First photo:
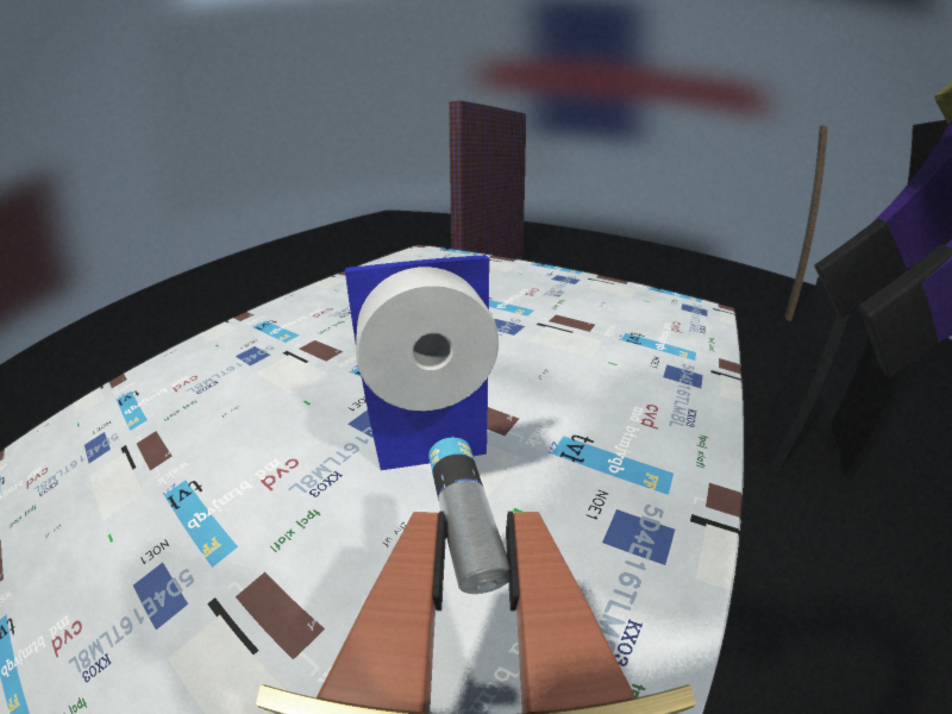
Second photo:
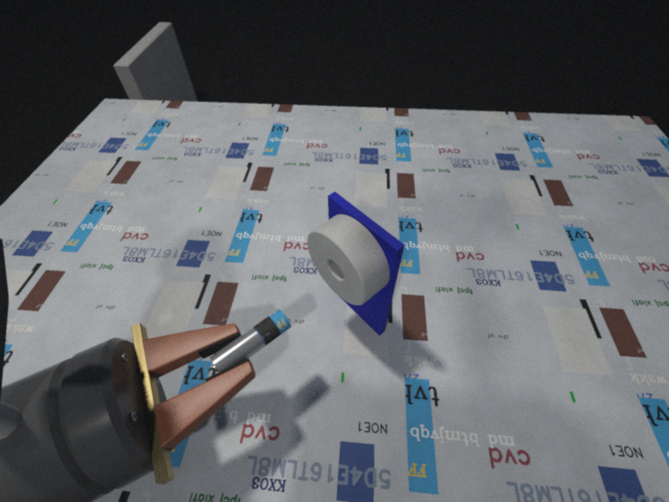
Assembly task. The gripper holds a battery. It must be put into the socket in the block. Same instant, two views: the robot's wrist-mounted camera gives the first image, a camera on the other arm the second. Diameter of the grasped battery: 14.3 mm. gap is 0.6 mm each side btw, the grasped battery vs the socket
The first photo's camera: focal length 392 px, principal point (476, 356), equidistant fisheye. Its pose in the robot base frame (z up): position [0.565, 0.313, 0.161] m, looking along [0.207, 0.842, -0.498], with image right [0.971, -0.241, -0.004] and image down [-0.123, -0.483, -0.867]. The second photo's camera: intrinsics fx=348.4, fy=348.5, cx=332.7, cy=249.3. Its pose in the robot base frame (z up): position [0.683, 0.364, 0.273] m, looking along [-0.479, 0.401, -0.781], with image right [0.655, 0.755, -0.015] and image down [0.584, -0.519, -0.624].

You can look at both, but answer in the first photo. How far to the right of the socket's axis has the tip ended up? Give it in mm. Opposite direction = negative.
-4.3
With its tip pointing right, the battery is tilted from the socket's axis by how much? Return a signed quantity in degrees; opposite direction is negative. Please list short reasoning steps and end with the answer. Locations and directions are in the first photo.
Tip at (449, 452)
50 mm back along its center line: (486, 582)
If it were straight, that would be at (488, 582)
The difference has a component of 2.1 px left
At about 3.98 px/mm, that's 2.1 / 3.98 = 0.5 mm
Its tail end leans asin(0.5 / 50) = 1° that way, so its tip points right
Final answer: 1
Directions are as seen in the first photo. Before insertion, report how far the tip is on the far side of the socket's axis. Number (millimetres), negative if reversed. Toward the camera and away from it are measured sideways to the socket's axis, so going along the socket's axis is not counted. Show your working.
The first photo: tip at (449, 452), socket at (432, 351)
The second photo: tip at (284, 318), socket at (335, 270)
Let g be the gap along the axis, d the offset away from the first photo's camera, and s the offset to the right in the first photo
s ≈ -4.3 mm
In the first photo it looks 34.1 mm out along the axis: 0.49 g + 0.87 d + 0.02 s = 34.1
In the second photo it looks 44.8 mm out along the axis: 0.93 g + 0.29 d - 0.23 s = 44.8
Solving: g = 42.3 mm, d = 15.5 mm
Final answer: 15.5
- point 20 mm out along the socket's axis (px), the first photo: (440, 378)
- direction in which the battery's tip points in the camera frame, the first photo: [-0.23, -0.48, 0.85]
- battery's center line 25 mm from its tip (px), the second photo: (252, 341)
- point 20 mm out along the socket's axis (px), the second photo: (311, 287)
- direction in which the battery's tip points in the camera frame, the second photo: [0.76, -0.51, 0.40]
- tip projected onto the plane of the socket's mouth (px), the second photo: (333, 281)
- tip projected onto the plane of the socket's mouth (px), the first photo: (430, 384)
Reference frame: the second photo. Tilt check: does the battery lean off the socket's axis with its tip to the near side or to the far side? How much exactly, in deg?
0°
